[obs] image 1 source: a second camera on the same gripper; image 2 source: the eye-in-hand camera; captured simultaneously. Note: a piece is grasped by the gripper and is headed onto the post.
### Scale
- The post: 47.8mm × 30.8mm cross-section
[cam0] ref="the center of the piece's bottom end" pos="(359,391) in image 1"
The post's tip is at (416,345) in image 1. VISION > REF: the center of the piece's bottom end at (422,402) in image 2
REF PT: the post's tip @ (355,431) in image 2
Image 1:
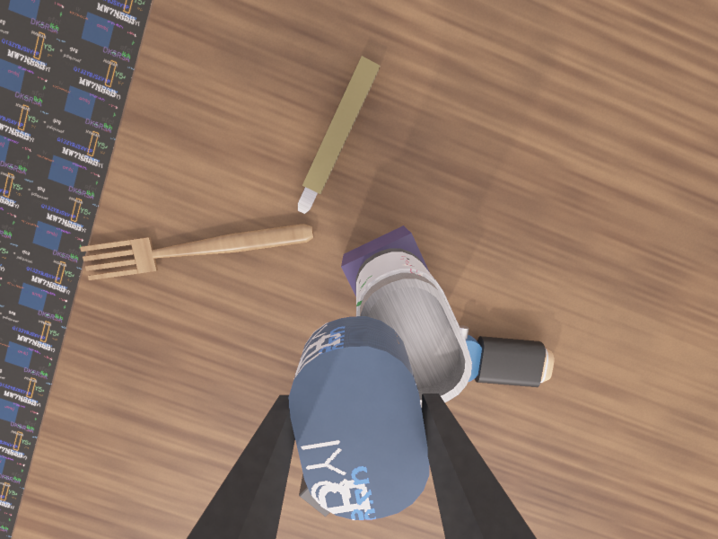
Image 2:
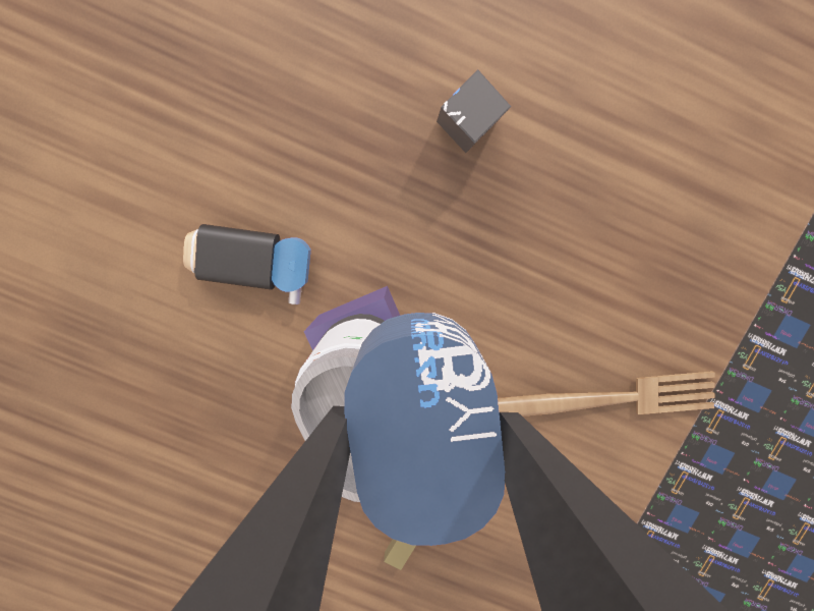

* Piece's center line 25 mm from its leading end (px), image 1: (360,433)
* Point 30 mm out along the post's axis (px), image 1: (430,384)
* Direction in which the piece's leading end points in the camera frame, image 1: [0.00, -0.20, 0.98]
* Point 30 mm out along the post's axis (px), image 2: (342,483)
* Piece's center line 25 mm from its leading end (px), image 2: (425,441)
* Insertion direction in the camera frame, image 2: [0.00, -0.17, 0.98]
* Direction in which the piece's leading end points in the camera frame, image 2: [0.00, -0.17, 0.98]
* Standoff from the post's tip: 7.7 mm
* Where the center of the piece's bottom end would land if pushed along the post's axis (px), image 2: (421,393)
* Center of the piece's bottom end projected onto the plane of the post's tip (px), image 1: (359,381)
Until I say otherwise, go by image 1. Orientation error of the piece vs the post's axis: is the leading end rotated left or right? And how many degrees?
0°
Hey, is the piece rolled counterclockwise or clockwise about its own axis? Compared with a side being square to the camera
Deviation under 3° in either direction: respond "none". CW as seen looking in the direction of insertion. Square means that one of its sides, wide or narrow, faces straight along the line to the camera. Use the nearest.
Counterclockwise
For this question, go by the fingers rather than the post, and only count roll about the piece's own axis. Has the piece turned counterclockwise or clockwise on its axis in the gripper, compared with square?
Counterclockwise
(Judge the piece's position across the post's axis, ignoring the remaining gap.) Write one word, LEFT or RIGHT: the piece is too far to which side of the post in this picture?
LEFT
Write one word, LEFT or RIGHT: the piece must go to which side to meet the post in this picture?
RIGHT
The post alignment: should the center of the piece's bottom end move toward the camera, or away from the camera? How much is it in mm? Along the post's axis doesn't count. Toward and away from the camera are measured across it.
Toward, 9.7 mm
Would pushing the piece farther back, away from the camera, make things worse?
Yes
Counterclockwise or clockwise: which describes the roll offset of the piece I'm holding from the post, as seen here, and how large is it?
Clockwise, 16°.
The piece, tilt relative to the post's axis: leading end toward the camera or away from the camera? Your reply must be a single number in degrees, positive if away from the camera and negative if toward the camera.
0
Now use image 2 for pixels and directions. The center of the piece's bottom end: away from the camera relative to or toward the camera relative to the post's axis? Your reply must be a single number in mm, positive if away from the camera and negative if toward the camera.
-14.2
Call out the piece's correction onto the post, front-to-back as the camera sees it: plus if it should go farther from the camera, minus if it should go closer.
+14.2 mm
